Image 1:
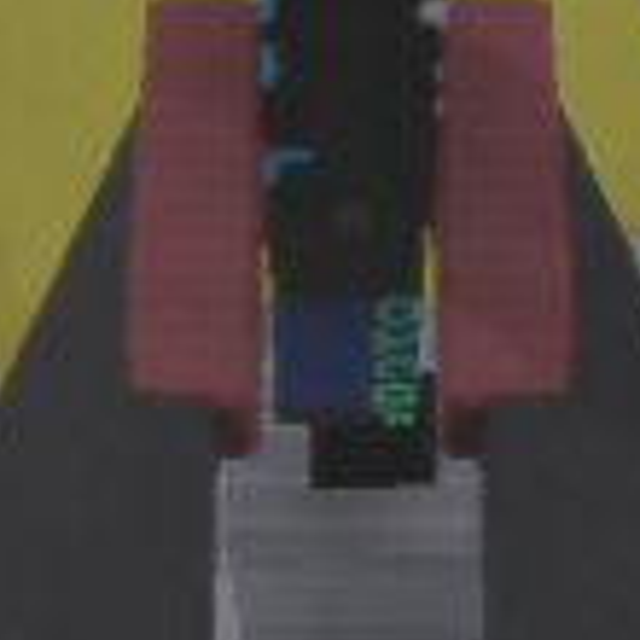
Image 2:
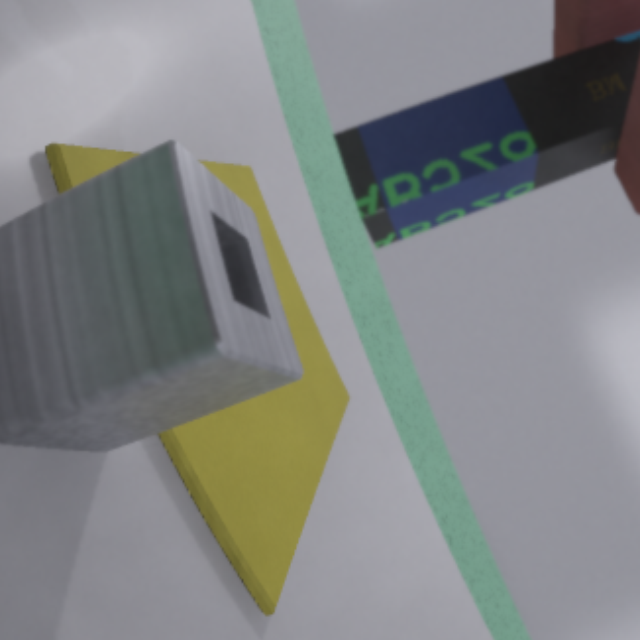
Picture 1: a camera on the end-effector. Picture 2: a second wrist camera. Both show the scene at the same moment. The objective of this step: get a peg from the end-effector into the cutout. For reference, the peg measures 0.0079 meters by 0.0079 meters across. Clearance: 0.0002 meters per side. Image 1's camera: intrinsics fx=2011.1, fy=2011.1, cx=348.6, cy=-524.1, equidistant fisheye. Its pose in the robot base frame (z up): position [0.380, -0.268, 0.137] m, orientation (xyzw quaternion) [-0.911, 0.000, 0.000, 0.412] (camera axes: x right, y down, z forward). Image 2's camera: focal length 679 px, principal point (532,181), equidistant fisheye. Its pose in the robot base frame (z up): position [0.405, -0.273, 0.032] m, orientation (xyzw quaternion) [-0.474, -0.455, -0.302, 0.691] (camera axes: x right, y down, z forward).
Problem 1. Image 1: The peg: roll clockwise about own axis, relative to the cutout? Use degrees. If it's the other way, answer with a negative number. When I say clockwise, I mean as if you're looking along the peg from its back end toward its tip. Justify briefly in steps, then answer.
Across its tip, its midline runs from (276,364) to (411,365)
Matched to the cutout, that would run from (276,364) to (411,365)
So it's rolled about 0°
Answer: 0

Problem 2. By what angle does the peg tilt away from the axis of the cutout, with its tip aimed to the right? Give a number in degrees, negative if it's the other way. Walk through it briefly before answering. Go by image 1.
Tip at (344,365)
30 mm back along its center line: (349,72)
If it were straight, that would be at (342,113)
The difference has a component of 6.4 px to the right
At about 21.35 px/mm, that's 6.4 / 21.35 = 0.3 mm
Its back end leans asin(0.3 / 30) = 1° that way, so its tip points to the left
Answer: -1

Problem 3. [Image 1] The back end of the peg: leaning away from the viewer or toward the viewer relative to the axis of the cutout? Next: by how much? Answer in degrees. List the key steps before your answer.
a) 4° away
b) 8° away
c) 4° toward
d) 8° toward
Tip at (344,365)
30 mm back along its center line: (349,72)
If it were straight, that would be at (342,113)
The difference has a component of 41.9 px away from the viewer
At about 18.0 px/mm, that's 41.9 / 18.0 = 2.3 mm
Its back end leans asin(2.3 / 30) = 4° that way, so its tip points toward the viewer
Answer: a

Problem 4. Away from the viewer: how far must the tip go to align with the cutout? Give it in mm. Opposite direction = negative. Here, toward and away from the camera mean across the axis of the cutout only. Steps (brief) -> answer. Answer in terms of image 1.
Image 1: tip at (344,365), cutout at (373,428)
Image 2: tip at (354,193), cutout at (241,267)
Let g be the gap along the axis, d the offset away from image 1's camera, and s the offset to the right in image 1
s ≈ -1.9 mm
In image 1 it looks 3.7 mm out along the axis: 0.37 g + 0.93 d + 0.02 s = 3.7
In image 2 it looks 11.4 mm out along the axis: 0.95 g + 0.28 d - 0.12 s = 11.4
Solving: g = 12.0 mm, d = -0.7 mm
Answer: 0.7

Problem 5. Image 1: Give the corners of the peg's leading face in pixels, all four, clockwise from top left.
(277,308), (410,308), (412,424), (275,423)

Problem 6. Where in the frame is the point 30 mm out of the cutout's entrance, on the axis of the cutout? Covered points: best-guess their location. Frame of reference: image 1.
(379,218)

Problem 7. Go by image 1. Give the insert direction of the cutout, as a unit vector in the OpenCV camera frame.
[0.00, 0.75, 0.66]

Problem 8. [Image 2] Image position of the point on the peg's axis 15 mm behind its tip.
(516,135)

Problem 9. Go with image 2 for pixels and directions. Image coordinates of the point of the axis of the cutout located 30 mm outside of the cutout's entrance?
(557,135)

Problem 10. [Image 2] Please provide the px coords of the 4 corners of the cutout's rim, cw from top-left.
(209,209), (247,238), (271,319), (233,300)

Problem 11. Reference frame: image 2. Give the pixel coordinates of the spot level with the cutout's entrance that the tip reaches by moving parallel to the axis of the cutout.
(233,245)

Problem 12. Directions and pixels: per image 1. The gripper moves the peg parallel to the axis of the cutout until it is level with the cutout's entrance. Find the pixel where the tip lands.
(344,437)

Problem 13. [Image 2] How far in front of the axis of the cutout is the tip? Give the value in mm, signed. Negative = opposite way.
-0.2
